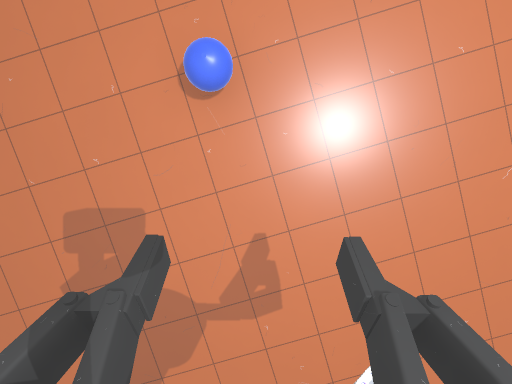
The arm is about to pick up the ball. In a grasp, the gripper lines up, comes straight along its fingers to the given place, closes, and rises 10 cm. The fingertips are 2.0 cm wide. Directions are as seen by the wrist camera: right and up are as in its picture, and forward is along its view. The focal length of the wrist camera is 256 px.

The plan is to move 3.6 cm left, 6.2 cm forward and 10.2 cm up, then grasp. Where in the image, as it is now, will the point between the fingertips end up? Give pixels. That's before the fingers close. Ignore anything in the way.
(204, 90)

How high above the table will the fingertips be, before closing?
2.7 cm

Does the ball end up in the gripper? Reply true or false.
false

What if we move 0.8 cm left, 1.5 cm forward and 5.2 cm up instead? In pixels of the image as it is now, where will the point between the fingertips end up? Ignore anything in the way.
(240, 149)

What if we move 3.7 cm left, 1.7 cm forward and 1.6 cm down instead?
(187, 271)

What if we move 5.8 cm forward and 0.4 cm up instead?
(254, 225)

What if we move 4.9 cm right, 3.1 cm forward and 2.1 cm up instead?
(333, 204)

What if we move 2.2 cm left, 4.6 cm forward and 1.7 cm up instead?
(221, 208)

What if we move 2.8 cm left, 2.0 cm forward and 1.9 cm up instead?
(203, 208)

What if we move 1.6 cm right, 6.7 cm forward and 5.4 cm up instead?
(275, 157)
